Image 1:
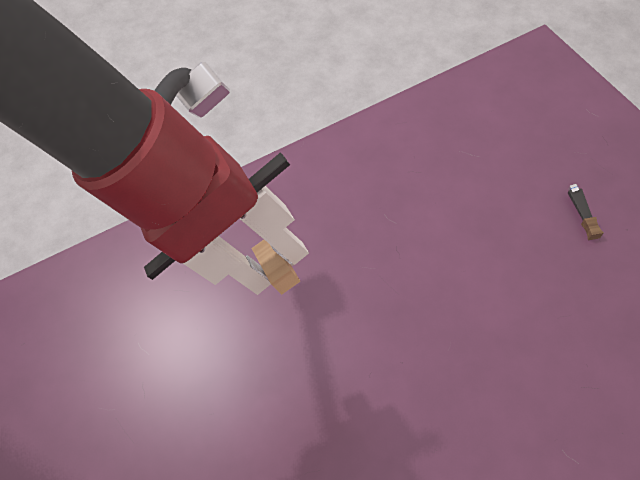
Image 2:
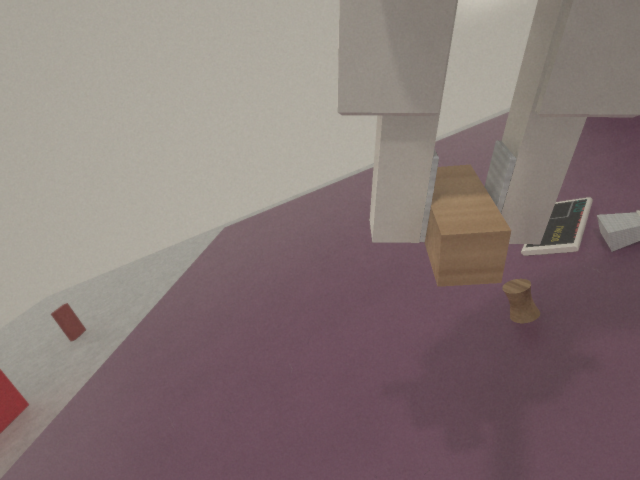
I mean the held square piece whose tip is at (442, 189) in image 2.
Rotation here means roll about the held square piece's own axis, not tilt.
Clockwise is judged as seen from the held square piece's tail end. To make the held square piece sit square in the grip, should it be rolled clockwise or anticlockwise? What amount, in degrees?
clockwise, 5.6 deg
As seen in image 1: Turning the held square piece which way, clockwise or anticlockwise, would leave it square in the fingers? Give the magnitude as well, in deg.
anticlockwise, 5.6 deg
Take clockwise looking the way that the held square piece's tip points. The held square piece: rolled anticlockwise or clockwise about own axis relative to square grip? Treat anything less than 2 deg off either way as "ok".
anticlockwise
